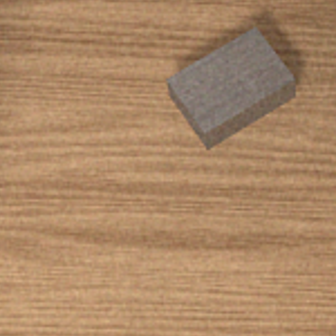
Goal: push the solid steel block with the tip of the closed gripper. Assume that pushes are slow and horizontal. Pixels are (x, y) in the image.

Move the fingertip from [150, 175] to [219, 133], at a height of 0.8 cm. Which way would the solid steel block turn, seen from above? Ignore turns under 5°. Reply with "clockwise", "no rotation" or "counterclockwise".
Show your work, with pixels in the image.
In the image, it goes mostly right.
The center of mass is at [231, 88].
The push's line passes below the center of mass.
Pushing right, below the center of mass, turns it counterclockwise.
Answer: counterclockwise
